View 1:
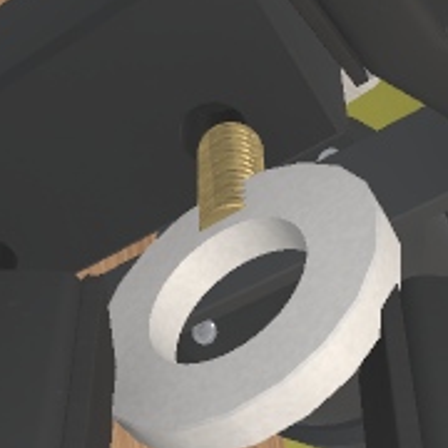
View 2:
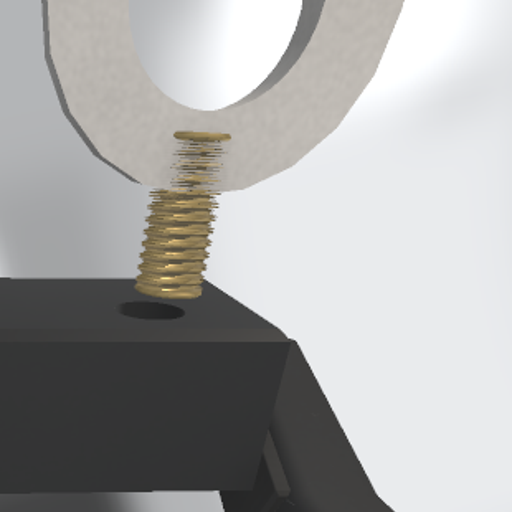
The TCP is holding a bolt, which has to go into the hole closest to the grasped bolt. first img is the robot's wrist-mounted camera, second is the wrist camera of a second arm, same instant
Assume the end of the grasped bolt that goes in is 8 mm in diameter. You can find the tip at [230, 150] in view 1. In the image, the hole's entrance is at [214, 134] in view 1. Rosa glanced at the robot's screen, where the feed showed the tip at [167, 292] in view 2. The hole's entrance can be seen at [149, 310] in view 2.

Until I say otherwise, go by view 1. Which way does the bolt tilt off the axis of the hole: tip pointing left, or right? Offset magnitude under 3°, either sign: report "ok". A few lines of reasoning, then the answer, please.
Tip at [230, 150]
30 mm back along its center line: [238, 321]
If it were straight, that would be at [233, 330]
The difference has a component of 5.0 px right
At about 10.04 px/mm, that's 5.0 / 10.04 = 0.5 mm
Its rear end leans asin(0.5 / 30) = 1° that way, so its tip points left
Answer: ok

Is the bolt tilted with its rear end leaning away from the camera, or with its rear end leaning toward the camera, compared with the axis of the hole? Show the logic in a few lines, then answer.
If it were straight, the bolt would be seen about 35° from end-on
It's seen about 32° from end-on
Its rear end leans 35 - 32 = 3° toward the camera, so its tip points away from the camera
Answer: Toward

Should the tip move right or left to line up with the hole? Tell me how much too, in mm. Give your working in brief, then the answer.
Tip at [230, 150], hole at [214, 134]
Gap along the axis ≈ 2.5 mm
Pushed straight in, it lands at [230, 138]
Its miss has a component of 16.2 px right
Scale that way ≈ 8.31 px/mm
Offset = 16.2 / 8.31 = 1.9 mm
Answer: Left, 1.9 mm

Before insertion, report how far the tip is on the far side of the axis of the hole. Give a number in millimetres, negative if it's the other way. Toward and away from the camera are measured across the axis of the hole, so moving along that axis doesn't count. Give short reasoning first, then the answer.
View 1: tip at [230, 150], hole at [214, 134]
View 2: tip at [167, 292], hole at [149, 310]
Let g be the gap along the axis, d the offset away from view 1's camera, and s the offset to the right in view 1
s ≈ 1.9 mm
In view 1 it looks 1.8 mm out along the axis: 0.55 g + 0.83 d - 0.01 s = 1.8
In view 2 it looks 2.2 mm out along the axis: 0.97 g - 0.23 d - 0.07 s = 2.2
Solving: g = 2.5 mm, d = 0.5 mm
Answer: 0.5

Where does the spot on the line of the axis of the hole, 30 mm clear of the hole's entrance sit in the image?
[213, 309]

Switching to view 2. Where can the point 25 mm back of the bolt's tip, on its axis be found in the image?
[213, 28]

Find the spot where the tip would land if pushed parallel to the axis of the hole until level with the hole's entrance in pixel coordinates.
[164, 313]
